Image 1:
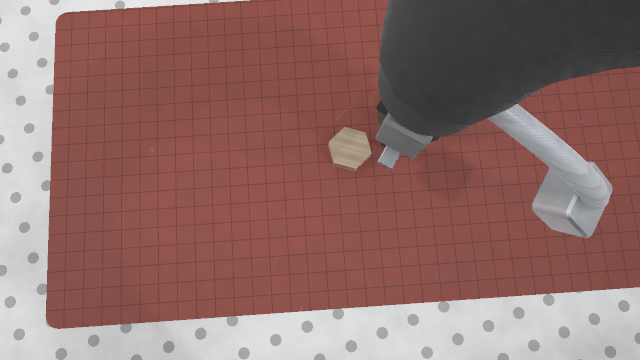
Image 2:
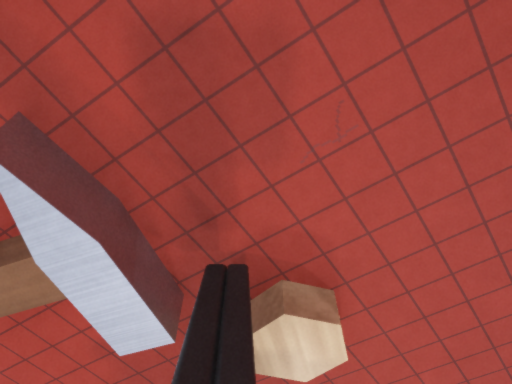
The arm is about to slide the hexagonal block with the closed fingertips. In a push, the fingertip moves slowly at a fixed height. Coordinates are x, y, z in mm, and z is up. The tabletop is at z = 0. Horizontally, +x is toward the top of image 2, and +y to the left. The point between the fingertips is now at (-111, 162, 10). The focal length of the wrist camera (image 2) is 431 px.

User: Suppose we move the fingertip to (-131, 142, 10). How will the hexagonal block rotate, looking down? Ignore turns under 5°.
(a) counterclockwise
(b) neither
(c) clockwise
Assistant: c

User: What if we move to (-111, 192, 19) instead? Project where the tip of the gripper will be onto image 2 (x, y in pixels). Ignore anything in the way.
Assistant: (122, 301)

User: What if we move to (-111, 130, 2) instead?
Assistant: (326, 260)
